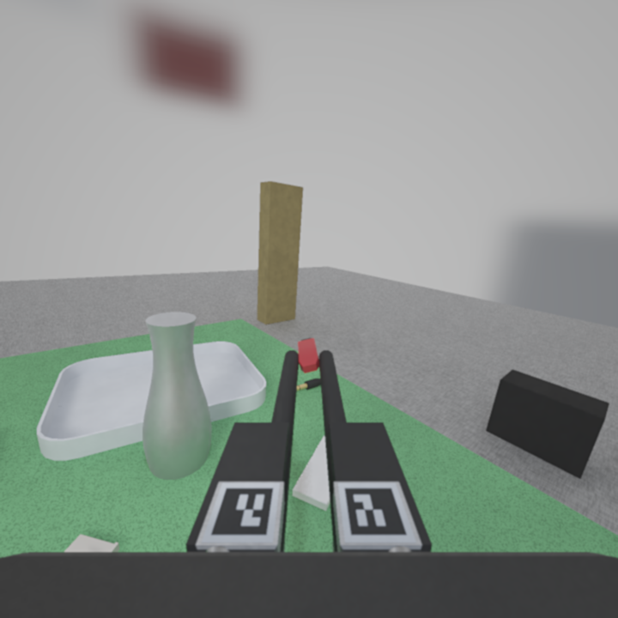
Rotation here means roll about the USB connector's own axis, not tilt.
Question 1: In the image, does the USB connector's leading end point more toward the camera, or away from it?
away

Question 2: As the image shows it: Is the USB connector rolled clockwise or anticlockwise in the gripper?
anticlockwise

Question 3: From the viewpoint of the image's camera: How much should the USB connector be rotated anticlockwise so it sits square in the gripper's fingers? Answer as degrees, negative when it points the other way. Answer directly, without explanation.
-14
